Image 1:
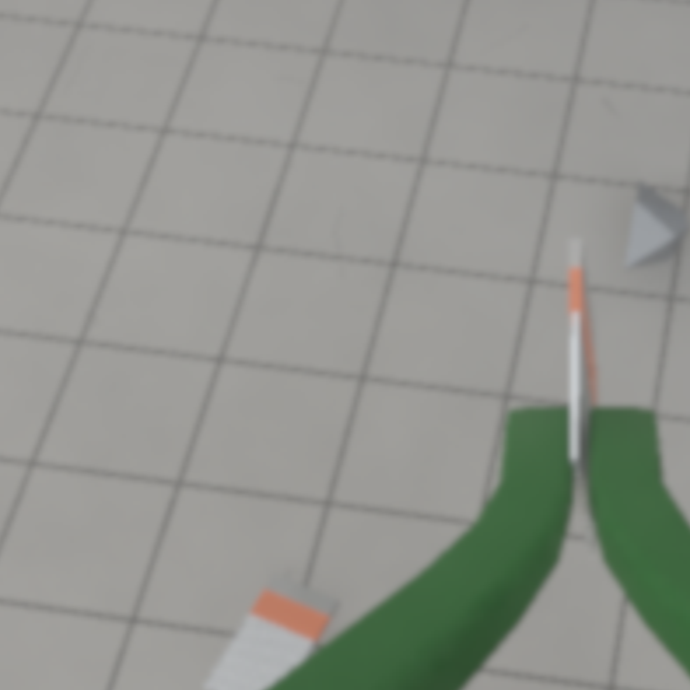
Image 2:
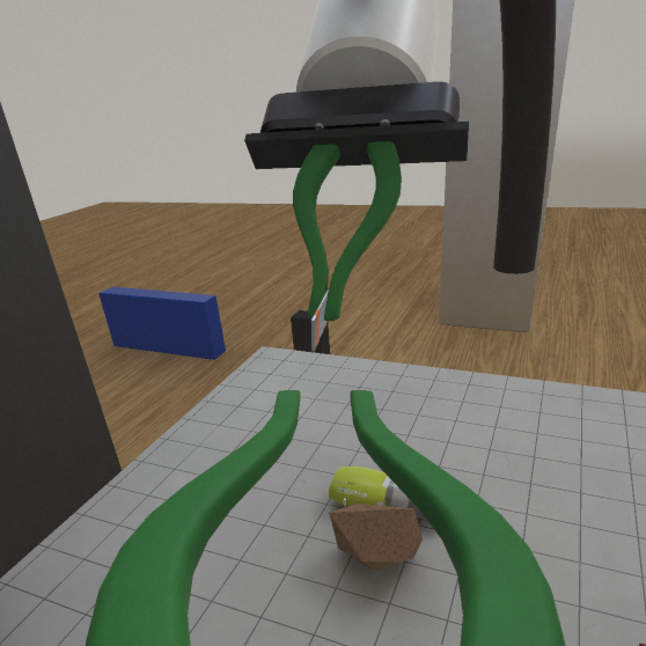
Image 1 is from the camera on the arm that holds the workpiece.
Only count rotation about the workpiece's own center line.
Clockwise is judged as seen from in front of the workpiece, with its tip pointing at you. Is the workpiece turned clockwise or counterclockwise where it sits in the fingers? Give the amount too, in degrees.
clockwise, 6 degrees

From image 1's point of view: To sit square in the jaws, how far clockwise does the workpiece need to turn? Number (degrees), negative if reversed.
6

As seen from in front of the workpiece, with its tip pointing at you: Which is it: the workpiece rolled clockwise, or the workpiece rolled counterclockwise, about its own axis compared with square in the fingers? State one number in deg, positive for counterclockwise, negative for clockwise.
-6
